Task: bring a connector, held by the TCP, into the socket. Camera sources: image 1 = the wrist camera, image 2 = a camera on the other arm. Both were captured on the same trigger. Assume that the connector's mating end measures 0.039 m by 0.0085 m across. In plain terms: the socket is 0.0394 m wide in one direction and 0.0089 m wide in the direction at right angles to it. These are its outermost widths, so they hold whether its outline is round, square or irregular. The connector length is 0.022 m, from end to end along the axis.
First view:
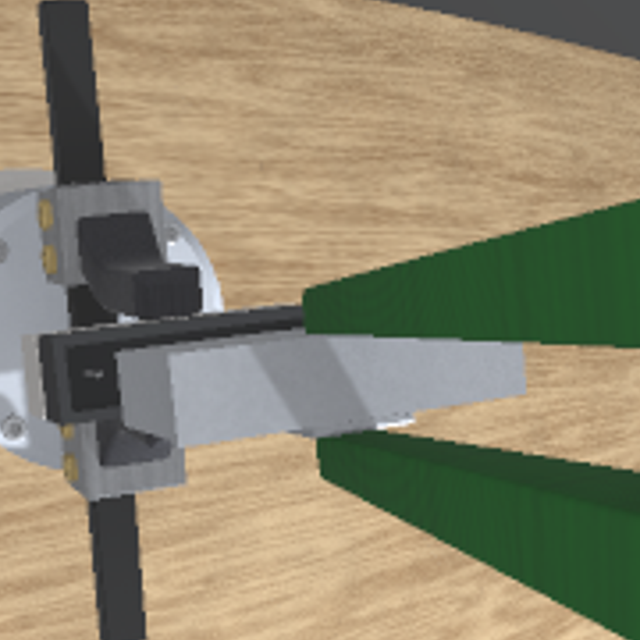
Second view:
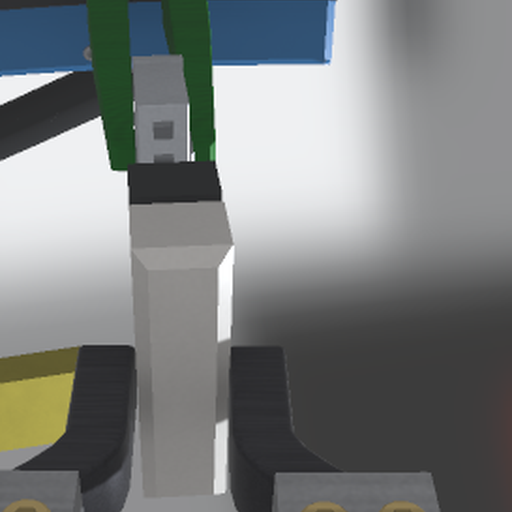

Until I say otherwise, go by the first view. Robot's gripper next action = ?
It's lined up and straight, so push it straight in.
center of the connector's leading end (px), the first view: (276, 367)
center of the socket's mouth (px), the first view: (207, 361)
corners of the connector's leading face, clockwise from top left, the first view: (114, 351), (415, 314), (421, 382), (123, 426)
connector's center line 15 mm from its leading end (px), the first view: (332, 372)
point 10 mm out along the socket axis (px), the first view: (233, 363)
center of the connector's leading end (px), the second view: (165, 209)
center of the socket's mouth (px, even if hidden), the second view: (173, 289)
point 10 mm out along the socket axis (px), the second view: (169, 253)
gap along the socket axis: 24.2 mm
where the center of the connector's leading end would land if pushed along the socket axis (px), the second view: (173, 289)
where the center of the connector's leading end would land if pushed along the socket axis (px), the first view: (207, 361)
